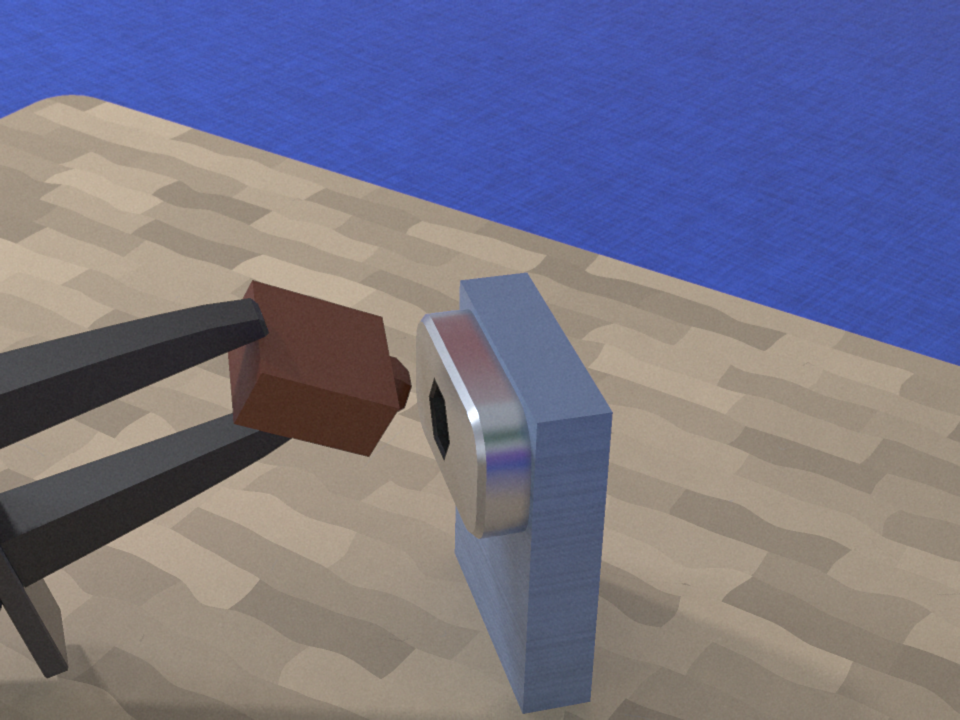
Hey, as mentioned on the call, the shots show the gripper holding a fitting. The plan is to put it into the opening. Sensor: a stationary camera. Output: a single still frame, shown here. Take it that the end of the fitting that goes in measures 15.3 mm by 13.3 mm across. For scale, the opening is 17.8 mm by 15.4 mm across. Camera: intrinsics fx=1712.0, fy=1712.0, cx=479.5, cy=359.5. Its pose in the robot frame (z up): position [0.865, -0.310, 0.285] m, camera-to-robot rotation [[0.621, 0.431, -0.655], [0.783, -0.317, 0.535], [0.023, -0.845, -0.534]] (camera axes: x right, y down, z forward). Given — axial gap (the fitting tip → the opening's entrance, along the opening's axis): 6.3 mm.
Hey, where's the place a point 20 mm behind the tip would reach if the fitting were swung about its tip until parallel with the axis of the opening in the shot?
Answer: (317,403)
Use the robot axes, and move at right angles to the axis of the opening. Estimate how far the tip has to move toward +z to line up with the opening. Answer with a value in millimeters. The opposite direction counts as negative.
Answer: -1.6
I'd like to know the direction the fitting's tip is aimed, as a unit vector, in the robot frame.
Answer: [0.38, 0.83, -0.41]
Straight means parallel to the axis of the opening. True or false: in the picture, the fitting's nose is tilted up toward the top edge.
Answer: False
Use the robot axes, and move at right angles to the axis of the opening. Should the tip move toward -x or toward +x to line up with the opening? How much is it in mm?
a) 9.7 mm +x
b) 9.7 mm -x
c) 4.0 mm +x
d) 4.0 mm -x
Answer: a
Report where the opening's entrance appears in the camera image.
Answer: (439,419)
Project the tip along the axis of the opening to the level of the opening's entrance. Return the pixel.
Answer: (428,389)
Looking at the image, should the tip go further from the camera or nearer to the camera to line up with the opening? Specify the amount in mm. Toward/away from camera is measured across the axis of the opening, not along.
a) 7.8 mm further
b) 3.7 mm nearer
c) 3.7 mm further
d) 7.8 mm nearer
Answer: d
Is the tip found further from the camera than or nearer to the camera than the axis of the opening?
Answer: further
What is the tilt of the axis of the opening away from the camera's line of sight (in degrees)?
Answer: 78
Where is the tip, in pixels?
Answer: (402,392)
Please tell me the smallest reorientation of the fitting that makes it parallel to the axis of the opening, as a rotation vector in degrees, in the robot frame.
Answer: [22, -9, 2]
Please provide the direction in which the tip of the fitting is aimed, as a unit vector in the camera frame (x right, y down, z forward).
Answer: [0.88, 0.24, 0.42]
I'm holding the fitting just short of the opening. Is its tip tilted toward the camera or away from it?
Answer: Away from the camera.
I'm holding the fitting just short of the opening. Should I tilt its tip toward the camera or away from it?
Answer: Toward the camera.
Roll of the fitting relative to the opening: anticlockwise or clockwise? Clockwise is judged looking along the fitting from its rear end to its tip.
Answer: clockwise
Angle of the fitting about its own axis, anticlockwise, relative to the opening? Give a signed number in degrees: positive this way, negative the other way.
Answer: -11
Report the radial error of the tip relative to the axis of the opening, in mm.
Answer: 10.7
